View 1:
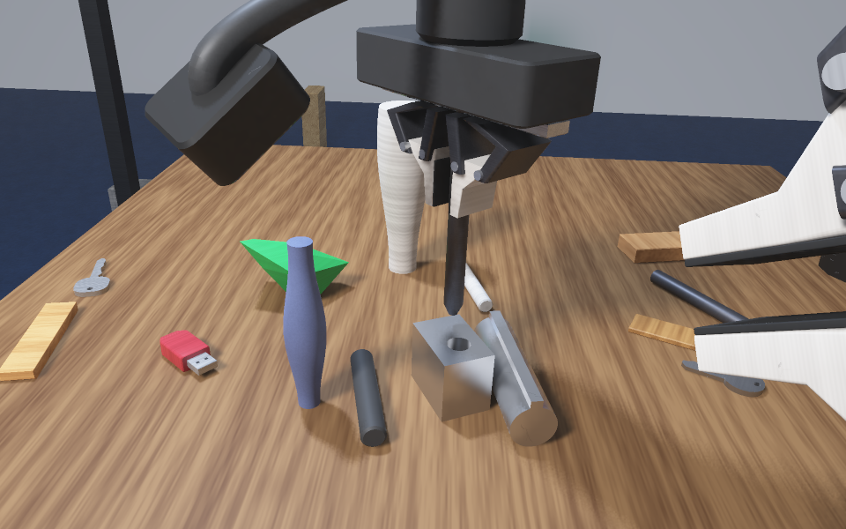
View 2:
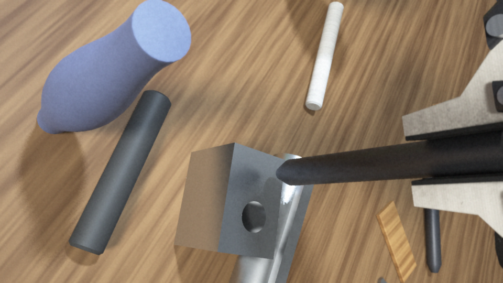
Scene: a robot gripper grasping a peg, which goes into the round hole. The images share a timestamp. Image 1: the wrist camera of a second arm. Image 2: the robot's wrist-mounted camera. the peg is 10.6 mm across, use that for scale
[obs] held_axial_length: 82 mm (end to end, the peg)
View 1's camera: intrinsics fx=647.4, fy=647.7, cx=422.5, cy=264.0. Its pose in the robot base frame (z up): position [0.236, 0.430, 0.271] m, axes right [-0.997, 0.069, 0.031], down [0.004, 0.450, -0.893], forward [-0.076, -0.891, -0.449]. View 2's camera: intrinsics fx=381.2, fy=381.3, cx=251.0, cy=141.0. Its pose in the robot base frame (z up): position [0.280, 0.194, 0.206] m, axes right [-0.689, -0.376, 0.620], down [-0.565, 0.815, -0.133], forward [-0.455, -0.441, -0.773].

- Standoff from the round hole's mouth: 7.3 mm
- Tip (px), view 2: x=280, y=173
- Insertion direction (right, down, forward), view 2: [-0.62, 0.13, 0.77]
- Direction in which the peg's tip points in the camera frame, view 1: [-0.03, 0.89, 0.45]
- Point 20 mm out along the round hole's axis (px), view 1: x=461, y=310
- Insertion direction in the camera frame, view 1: [-0.03, 0.89, 0.45]
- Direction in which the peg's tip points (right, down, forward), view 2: [-0.62, 0.13, 0.77]
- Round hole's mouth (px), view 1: x=458, y=344

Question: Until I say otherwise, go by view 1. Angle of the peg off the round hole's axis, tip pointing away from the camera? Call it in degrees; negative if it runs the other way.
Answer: 0
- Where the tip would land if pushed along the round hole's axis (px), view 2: x=268, y=174
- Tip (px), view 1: x=452, y=313
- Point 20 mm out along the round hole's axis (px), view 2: x=288, y=218
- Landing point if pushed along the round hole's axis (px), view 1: x=452, y=324
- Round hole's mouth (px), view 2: x=254, y=216

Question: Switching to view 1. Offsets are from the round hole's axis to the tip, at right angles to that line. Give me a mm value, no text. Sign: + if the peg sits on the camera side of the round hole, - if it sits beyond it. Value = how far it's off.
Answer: -18.7

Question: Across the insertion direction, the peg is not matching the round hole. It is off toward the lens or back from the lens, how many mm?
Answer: Back from the lens, 18.7 mm.
